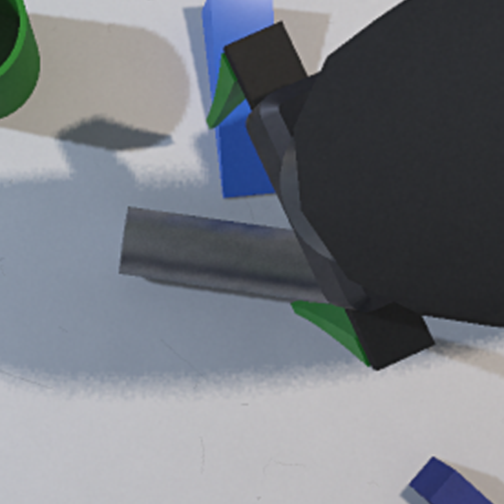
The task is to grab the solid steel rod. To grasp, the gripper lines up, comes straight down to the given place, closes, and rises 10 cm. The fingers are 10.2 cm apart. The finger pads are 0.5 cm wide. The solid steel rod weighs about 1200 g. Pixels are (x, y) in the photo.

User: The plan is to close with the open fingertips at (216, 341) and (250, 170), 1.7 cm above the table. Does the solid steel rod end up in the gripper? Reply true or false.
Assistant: true
